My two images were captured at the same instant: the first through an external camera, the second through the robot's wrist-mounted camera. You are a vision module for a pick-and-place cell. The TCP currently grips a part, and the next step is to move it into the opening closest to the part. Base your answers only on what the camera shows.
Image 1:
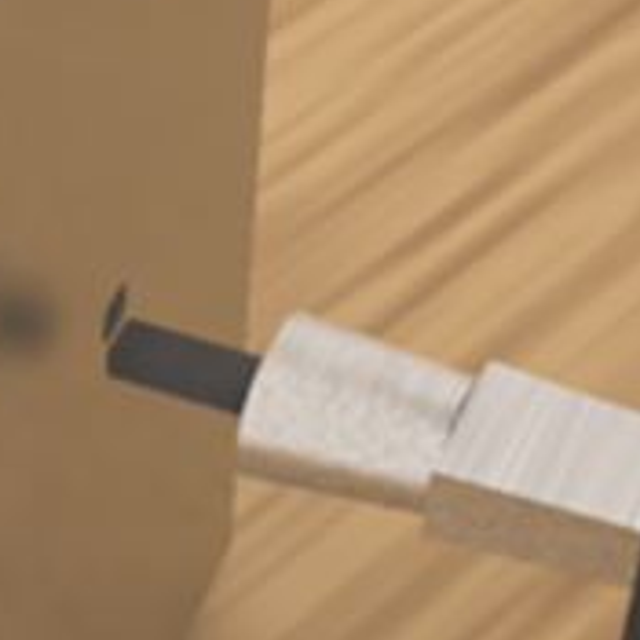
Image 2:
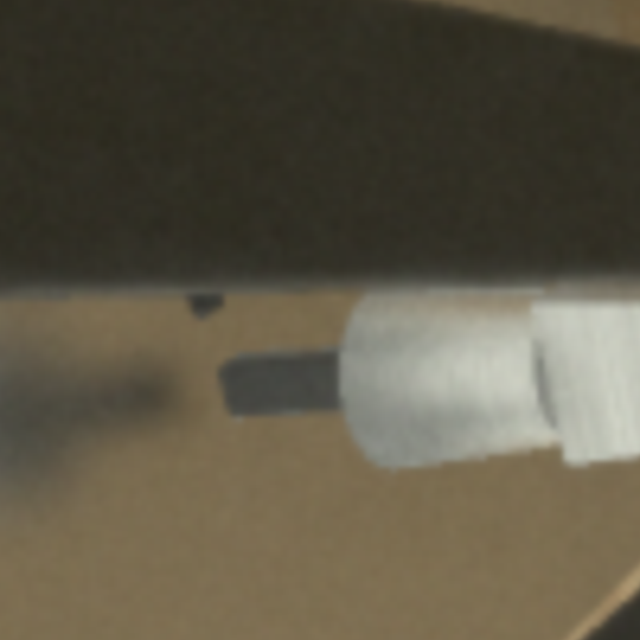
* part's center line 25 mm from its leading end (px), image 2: (607, 364)
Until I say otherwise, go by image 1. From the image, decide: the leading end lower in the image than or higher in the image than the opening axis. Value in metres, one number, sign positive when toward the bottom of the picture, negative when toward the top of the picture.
+0.002
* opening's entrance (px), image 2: (202, 283)
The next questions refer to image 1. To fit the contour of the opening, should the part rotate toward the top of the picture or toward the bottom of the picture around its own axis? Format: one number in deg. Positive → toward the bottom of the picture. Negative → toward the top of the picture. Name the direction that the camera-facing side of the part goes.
+1.0
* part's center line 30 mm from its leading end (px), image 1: (569, 481)
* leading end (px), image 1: (118, 346)
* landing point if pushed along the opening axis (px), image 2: (200, 388)
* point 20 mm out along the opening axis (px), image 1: (407, 386)
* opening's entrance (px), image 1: (115, 311)
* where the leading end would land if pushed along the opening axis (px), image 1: (81, 337)
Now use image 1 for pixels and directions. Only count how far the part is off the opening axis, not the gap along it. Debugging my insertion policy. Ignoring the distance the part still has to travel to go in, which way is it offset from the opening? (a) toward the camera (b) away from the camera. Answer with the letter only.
a
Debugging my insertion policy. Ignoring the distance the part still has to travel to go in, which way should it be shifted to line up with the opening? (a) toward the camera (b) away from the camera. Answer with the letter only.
b
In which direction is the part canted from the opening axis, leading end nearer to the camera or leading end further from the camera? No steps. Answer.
further
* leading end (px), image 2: (236, 384)
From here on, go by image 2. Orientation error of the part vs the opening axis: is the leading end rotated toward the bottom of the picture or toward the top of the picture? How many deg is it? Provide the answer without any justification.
up, 2.9 deg
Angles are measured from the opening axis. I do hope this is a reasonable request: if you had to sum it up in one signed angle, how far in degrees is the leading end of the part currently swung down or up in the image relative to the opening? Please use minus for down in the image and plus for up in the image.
+2.9°
